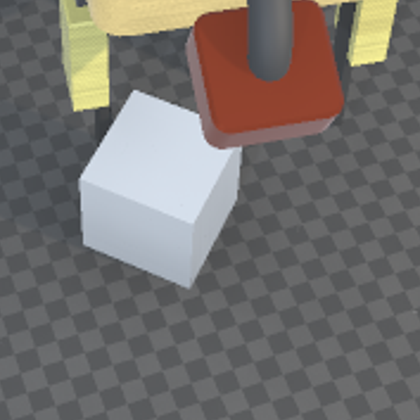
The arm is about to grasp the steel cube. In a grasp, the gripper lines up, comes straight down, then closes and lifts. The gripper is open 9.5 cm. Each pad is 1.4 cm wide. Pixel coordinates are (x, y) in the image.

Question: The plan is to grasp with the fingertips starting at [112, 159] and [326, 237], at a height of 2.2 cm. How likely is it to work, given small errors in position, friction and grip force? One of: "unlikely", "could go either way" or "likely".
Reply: could go either way
